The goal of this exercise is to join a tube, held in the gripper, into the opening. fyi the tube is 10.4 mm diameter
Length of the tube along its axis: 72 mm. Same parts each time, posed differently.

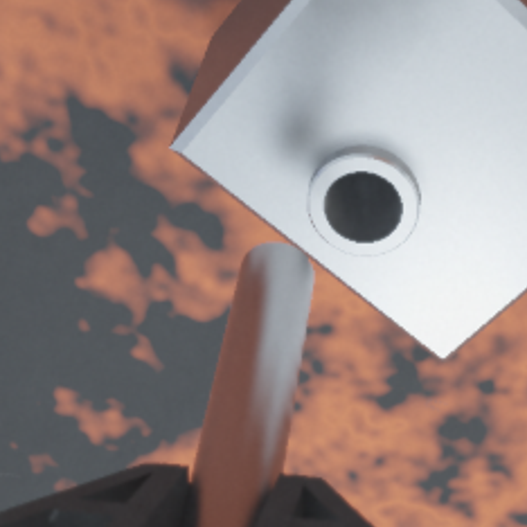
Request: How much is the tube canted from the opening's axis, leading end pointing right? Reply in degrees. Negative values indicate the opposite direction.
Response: -1
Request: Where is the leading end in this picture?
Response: [277, 274]
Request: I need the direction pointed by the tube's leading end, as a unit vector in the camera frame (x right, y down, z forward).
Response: [0.05, -0.72, 0.69]

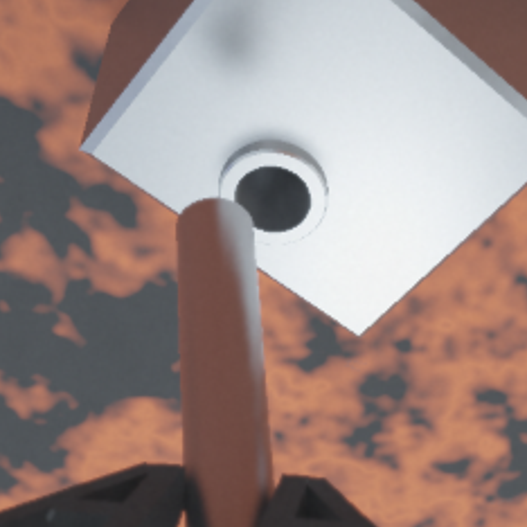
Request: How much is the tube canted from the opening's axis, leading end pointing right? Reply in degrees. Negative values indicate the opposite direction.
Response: -7
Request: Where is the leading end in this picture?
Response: [214, 228]
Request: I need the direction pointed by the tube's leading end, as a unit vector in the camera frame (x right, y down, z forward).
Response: [-0.11, -0.82, 0.56]

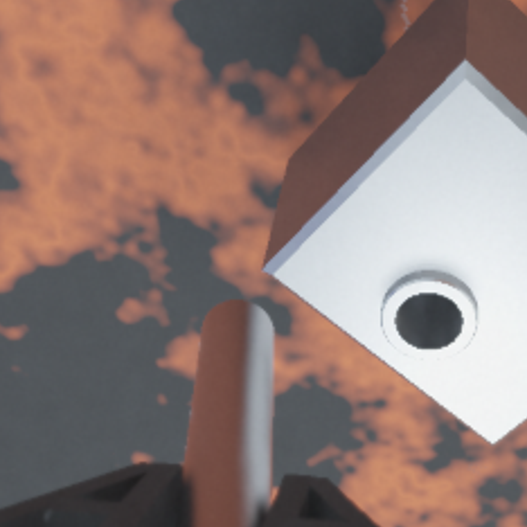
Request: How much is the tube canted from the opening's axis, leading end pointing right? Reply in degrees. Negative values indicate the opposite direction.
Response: -6
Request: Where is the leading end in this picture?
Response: [237, 333]
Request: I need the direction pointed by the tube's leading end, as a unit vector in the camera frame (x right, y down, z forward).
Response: [-0.06, -0.56, 0.82]

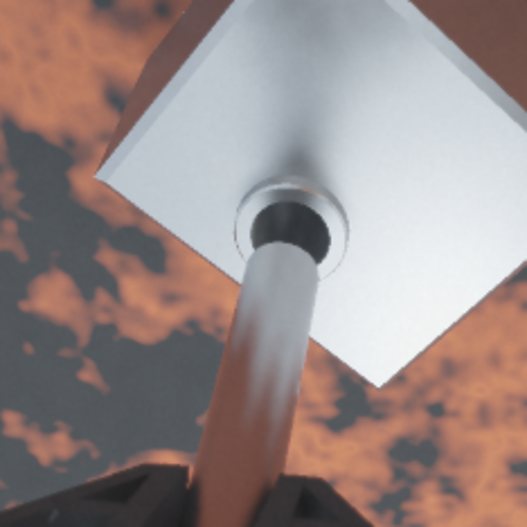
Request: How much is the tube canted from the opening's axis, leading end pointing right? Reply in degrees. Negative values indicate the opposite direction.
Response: 0
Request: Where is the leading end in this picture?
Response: [282, 275]
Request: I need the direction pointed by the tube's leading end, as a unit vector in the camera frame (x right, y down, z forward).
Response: [0.07, -0.72, 0.69]

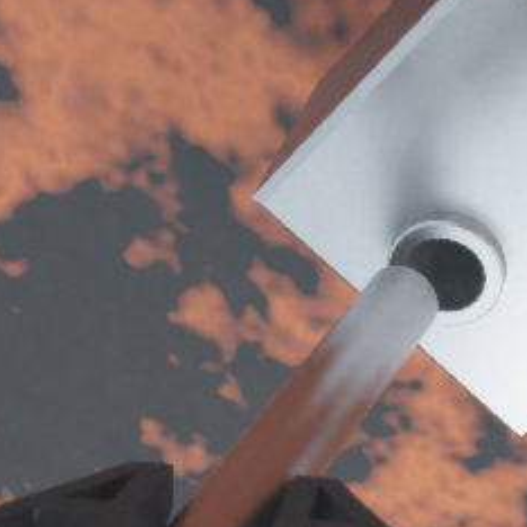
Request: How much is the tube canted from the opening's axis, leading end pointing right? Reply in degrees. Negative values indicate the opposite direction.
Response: 11
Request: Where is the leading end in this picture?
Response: [403, 299]
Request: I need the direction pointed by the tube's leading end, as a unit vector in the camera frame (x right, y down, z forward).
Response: [0.39, -0.64, 0.66]

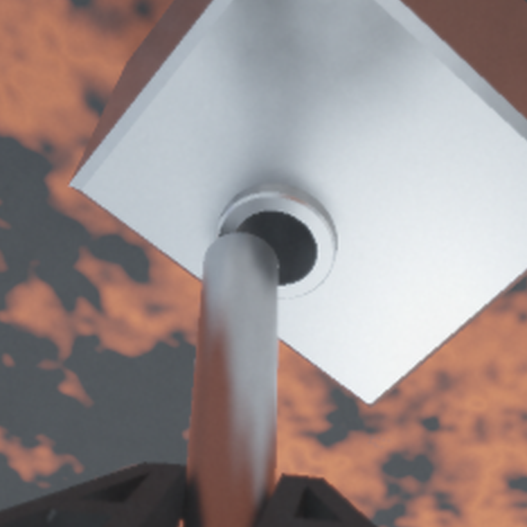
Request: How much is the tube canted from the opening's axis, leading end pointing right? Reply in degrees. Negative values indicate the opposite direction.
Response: -7
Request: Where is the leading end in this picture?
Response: [241, 265]
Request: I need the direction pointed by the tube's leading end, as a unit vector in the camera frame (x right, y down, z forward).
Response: [-0.05, -0.74, 0.67]

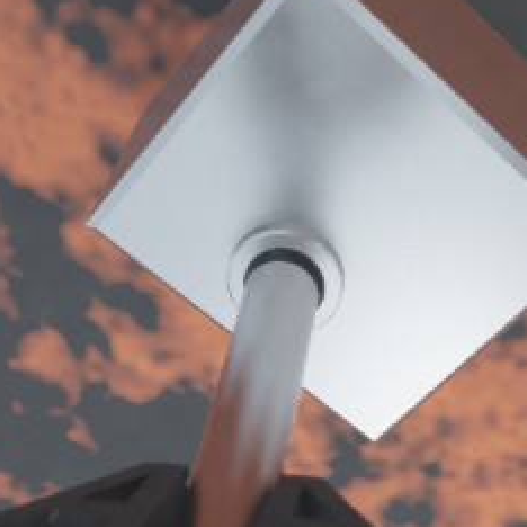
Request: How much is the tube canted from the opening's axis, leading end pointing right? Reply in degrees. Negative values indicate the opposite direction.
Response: 0
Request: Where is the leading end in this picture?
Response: [281, 294]
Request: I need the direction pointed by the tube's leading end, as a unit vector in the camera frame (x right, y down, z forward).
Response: [0.06, -0.67, 0.74]

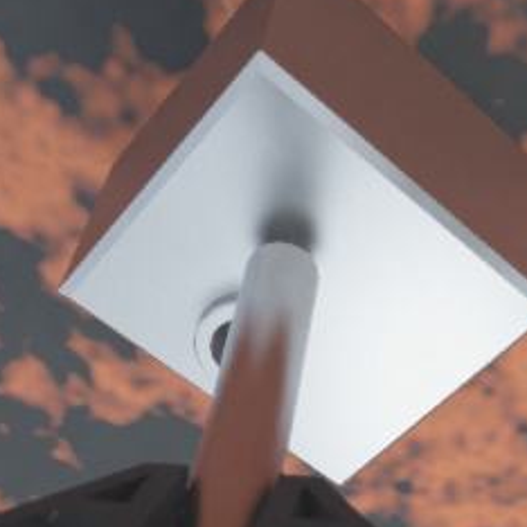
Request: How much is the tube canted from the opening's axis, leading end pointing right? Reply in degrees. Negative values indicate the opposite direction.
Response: 0
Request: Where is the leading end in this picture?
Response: [282, 275]
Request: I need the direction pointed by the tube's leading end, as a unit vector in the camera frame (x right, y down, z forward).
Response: [0.07, -0.72, 0.69]
